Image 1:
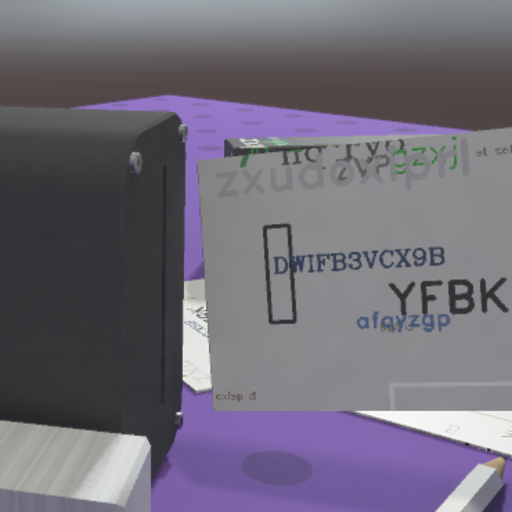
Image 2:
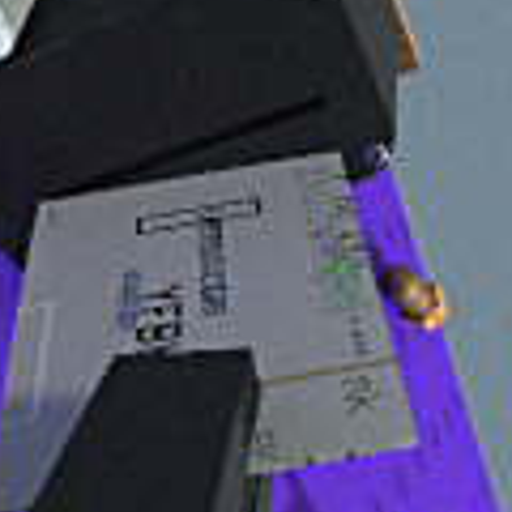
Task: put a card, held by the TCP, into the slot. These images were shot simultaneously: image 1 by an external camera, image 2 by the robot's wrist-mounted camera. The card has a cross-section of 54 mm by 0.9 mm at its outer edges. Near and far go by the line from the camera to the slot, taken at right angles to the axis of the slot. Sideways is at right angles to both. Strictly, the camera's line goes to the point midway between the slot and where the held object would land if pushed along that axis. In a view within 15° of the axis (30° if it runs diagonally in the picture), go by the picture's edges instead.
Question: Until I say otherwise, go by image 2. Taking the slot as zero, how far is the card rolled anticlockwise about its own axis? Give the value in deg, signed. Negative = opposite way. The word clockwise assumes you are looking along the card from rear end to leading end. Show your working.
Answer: Across its leading end, its midline runs from (47, 203) to (331, 154)
Matched to the slot, that would run from (59, 234) to (323, 122)
So it's rolled about 15° clockwise
So: -15
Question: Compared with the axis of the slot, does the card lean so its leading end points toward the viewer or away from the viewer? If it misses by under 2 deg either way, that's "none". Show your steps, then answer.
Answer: Leading end at (188, 178)
50 mm back along its center line: (191, 326)
If it were straight, that would be at (144, 344)
The difference has a component of 27.1 px toward the viewer
At about 5.67 px/mm, that's 27.1 / 5.67 = 4.8 mm
Its rear end leans asin(4.8 / 50) = 6° that way, so its leading end points away from the viewer
So: Away
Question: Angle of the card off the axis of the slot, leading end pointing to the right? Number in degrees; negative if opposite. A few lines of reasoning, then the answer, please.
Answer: Leading end at (188, 178)
50 mm back along its center line: (191, 326)
If it were straight, that would be at (144, 344)
The difference has a component of 41.0 px to the right
At about 6.93 px/mm, that's 41.0 / 6.93 = 5.9 mm
Its rear end leans asin(5.9 / 50) = 7° that way, so its leading end points to the left
So: -7
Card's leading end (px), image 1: (205, 285)
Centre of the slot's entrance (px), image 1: (163, 291)
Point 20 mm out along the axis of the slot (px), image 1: (255, 300)
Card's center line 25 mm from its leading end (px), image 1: (323, 279)
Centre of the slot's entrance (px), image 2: (182, 150)
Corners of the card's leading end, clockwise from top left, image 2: (46, 201), (331, 152), (332, 157), (48, 206)
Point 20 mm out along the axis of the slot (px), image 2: (166, 205)
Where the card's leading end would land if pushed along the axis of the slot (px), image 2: (194, 155)
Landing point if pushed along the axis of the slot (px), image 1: (165, 281)
